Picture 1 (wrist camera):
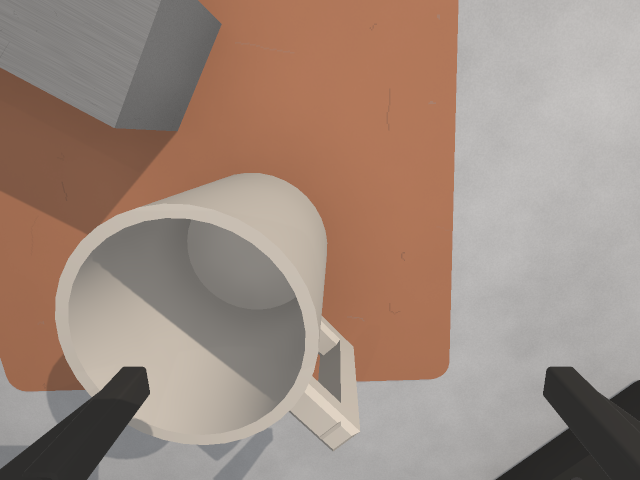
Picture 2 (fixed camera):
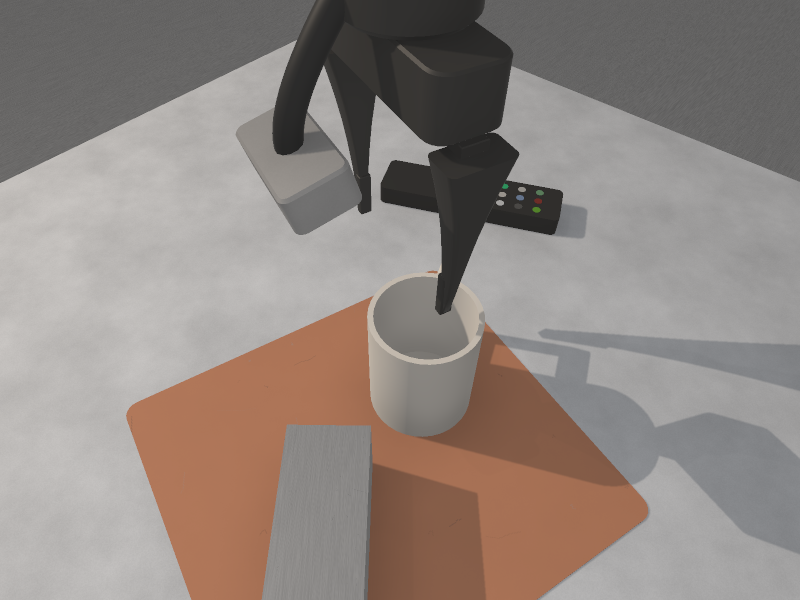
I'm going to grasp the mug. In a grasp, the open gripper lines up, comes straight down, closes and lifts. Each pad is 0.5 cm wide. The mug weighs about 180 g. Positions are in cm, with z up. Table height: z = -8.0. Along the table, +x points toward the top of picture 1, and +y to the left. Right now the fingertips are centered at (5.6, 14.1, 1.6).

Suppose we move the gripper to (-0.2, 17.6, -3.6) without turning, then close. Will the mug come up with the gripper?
No
